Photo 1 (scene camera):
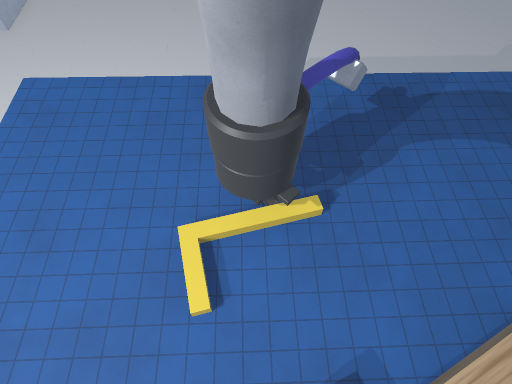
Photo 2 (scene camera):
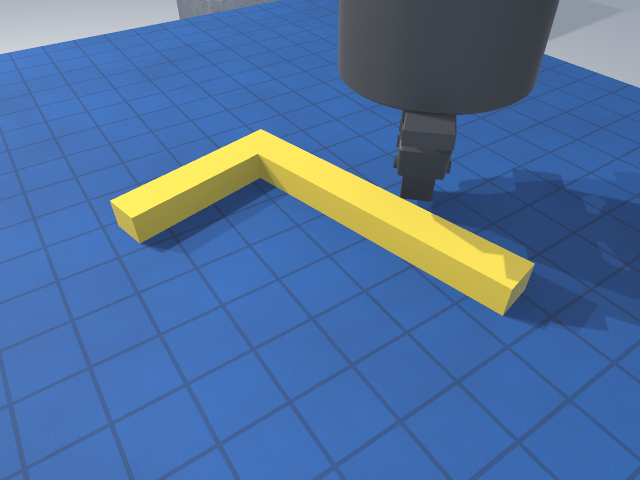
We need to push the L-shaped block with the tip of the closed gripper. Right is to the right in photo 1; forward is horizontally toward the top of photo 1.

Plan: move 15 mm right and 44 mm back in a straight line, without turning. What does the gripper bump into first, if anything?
The L-shaped block
